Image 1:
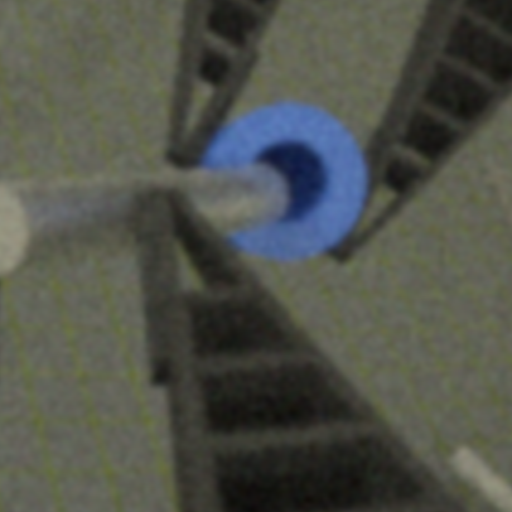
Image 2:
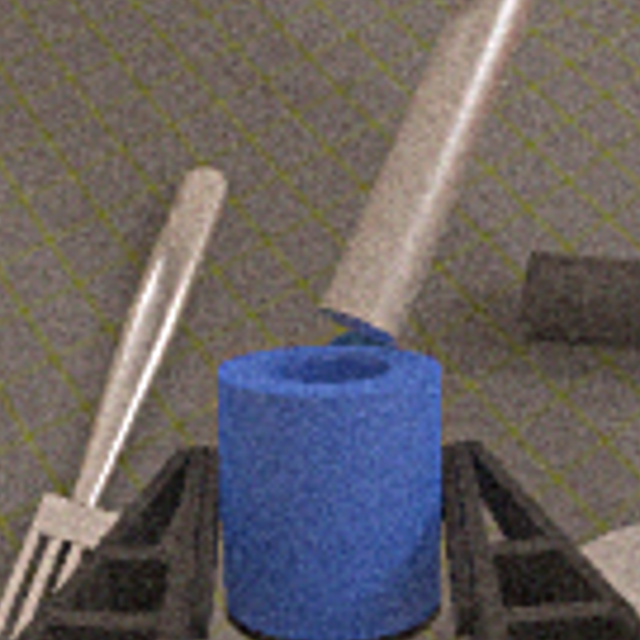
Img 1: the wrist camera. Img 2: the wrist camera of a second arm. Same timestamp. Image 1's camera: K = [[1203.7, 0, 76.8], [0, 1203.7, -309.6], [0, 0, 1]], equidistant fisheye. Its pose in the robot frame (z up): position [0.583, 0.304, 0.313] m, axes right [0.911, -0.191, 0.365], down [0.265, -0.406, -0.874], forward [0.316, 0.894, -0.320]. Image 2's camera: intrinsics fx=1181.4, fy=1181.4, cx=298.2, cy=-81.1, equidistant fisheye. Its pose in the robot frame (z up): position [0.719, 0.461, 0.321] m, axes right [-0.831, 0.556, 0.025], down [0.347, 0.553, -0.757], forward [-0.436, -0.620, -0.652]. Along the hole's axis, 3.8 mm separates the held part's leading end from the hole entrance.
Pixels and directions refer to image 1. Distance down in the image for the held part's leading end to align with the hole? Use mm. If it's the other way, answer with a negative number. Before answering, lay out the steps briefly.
Leading end at [257, 196], hole at [287, 181]
Gap along the axis ≈ 3.8 mm
Pushed straight in, it lands at [253, 196]
Its miss has a component of 13.1 px down in the image
Scale that way ≈ 6.66 px/mm
Offset = 13.1 / 6.66 = 2.0 mm
=> -2.0

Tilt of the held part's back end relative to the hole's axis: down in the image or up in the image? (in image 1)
Down
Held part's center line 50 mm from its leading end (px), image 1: [72, 221]
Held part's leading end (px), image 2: [357, 325]
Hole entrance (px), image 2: [328, 368]
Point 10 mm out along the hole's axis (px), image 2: [326, 276]
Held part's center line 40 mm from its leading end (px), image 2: [488, 20]
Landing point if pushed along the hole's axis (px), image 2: [358, 358]
